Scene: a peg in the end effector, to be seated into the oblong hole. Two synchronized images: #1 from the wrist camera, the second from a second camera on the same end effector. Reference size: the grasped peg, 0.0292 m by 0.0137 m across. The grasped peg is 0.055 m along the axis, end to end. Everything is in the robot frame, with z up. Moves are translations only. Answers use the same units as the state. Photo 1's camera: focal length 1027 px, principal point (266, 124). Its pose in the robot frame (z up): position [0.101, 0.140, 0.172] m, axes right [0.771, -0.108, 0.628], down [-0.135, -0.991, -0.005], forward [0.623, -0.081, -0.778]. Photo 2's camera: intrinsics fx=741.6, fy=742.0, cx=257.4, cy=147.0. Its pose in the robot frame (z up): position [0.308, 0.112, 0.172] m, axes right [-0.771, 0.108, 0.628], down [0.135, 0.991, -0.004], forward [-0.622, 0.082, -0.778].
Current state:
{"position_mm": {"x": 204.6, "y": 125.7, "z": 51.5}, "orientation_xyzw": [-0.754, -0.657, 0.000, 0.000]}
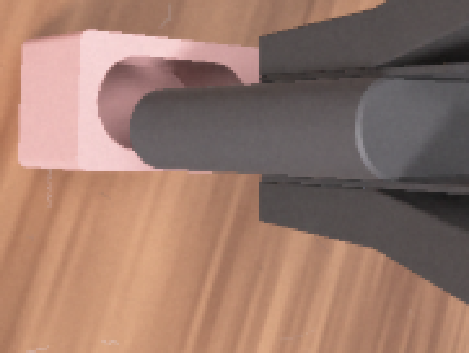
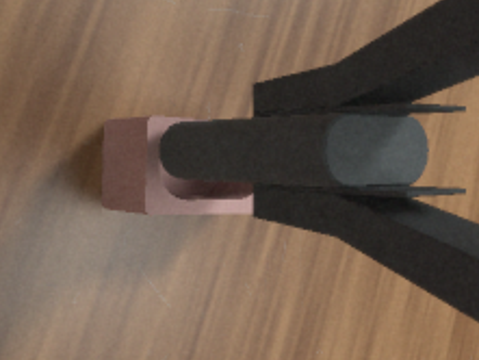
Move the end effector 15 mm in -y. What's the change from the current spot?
{"x": 0.0, "y": -15.0, "z": 0.0}
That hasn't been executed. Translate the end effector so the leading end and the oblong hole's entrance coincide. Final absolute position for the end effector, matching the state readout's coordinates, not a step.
{"x": 202.1, "y": 130.2, "z": 49.3}
